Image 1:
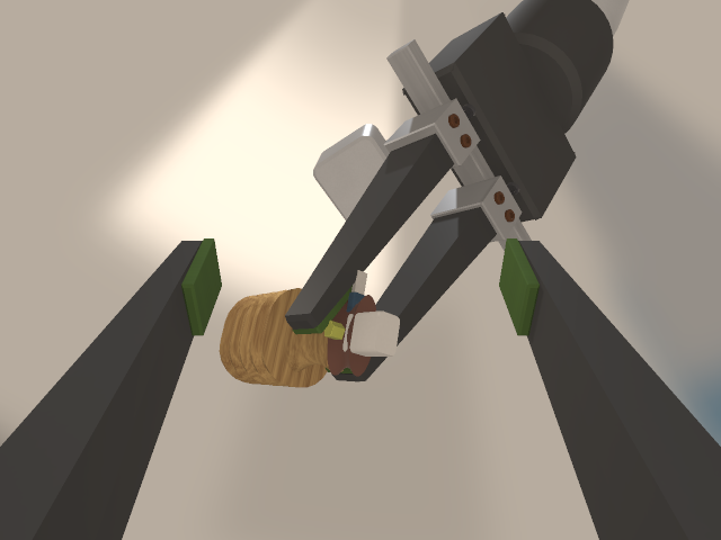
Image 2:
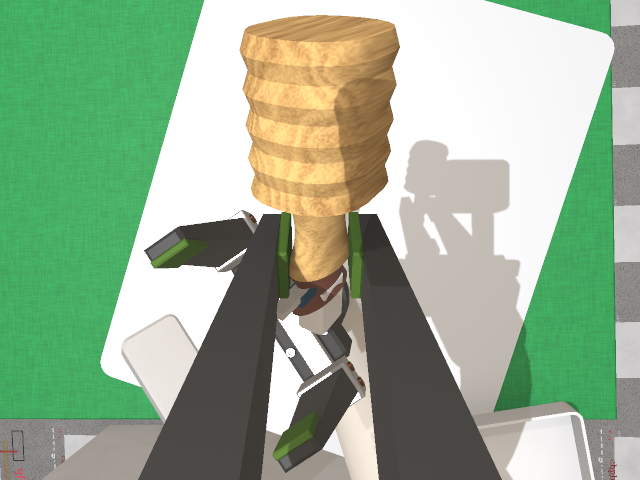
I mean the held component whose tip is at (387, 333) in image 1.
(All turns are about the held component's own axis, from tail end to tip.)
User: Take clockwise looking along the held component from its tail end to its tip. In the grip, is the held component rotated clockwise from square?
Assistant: yes

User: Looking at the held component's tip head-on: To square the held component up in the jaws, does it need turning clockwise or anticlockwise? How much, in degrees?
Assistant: clockwise, 31 degrees

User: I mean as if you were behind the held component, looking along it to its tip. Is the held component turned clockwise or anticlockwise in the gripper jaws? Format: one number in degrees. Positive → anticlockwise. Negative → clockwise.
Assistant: -31

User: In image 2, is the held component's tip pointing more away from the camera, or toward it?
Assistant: away

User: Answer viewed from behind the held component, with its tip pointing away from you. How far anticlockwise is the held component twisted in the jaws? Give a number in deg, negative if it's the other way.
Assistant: -31
